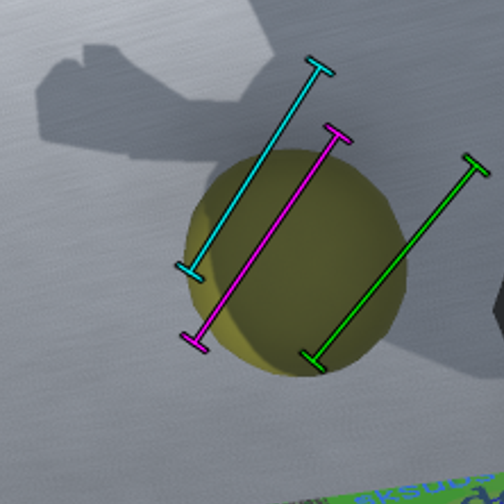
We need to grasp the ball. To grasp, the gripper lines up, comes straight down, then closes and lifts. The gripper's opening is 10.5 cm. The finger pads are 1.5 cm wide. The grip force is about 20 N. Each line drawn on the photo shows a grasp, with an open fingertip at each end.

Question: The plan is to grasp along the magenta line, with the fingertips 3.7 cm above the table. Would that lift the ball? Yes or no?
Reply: Yes
